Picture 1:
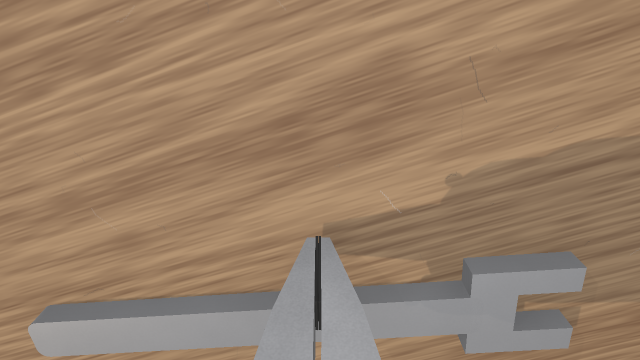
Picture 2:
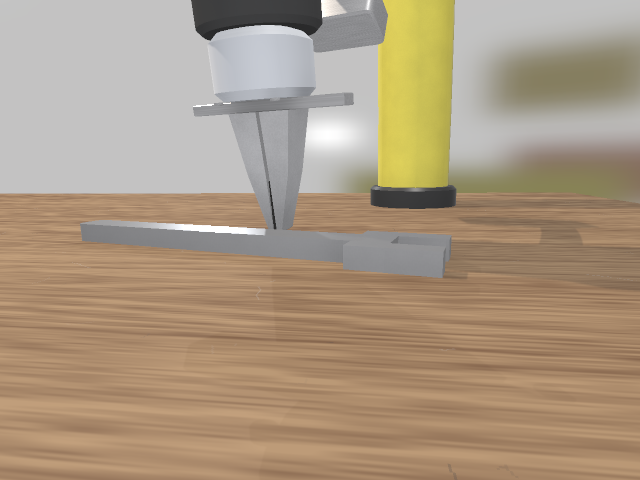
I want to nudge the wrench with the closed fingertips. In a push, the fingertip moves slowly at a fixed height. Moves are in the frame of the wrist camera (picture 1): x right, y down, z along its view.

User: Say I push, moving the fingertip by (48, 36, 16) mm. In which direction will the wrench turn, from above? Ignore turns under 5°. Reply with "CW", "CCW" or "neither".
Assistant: CW

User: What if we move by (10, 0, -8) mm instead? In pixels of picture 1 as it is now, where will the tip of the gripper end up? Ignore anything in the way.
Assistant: (346, 251)

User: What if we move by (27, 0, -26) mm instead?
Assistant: (406, 263)

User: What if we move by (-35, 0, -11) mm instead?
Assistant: (217, 254)

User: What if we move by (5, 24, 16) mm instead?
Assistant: (330, 301)

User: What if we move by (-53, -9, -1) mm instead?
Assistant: (177, 225)
